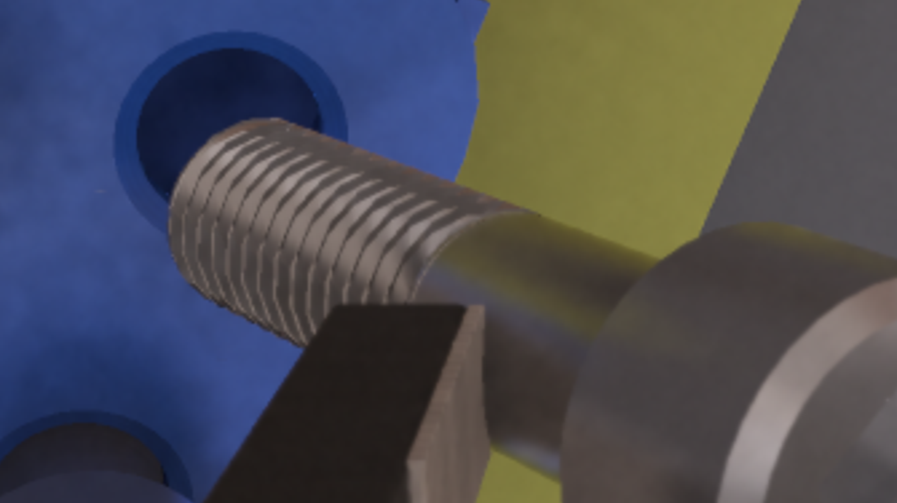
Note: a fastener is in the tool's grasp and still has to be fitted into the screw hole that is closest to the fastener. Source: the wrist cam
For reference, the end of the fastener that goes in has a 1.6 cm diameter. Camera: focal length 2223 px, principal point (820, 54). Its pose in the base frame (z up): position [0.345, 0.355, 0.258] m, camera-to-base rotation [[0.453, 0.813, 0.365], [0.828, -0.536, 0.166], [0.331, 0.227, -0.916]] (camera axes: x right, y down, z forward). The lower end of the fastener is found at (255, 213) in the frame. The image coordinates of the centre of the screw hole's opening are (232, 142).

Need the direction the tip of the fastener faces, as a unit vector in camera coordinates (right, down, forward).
[-0.65, -0.15, 0.75]
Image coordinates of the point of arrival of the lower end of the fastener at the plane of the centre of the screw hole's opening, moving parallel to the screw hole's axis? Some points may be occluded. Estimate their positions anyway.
(231, 142)
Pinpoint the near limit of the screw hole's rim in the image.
(204, 57)
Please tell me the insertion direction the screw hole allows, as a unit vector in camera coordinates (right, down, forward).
[-0.33, -0.23, 0.92]
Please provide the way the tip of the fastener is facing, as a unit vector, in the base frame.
[-0.14, -0.33, -0.93]
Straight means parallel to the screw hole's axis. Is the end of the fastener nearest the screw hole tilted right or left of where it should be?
left
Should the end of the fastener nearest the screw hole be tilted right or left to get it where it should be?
right
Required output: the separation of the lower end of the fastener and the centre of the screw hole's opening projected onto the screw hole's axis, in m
0.021
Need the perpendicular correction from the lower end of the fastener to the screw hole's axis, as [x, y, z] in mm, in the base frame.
[0.0, 0.1, 0.0]
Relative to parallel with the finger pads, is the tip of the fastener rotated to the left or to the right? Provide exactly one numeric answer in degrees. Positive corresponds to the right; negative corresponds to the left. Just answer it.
-40
